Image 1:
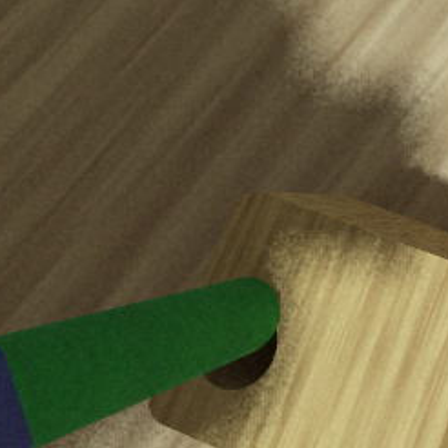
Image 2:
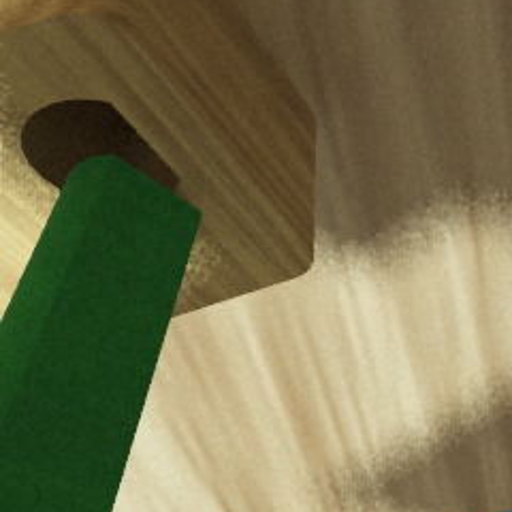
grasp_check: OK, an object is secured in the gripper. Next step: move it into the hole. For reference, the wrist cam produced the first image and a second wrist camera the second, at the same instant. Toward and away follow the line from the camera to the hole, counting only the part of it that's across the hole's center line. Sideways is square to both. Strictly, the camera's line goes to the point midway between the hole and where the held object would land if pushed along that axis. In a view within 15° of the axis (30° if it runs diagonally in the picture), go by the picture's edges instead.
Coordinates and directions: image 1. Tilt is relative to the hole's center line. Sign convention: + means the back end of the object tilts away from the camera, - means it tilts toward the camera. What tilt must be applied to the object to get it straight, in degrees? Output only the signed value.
+5

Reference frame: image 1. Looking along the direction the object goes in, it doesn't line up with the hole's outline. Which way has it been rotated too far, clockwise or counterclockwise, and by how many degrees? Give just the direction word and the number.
counterclockwise 17

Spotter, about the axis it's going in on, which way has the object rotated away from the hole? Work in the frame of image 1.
Counterclockwise

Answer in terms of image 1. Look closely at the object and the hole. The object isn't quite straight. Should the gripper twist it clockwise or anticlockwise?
clockwise

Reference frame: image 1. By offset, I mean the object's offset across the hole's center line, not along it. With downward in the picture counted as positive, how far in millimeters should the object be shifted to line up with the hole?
+3.7 mm

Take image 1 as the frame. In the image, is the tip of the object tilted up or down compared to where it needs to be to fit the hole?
up

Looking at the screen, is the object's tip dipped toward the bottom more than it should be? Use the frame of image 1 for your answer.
No

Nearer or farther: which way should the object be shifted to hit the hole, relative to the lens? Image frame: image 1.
Farther

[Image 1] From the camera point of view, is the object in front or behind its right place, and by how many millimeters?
In front, 2.3 mm
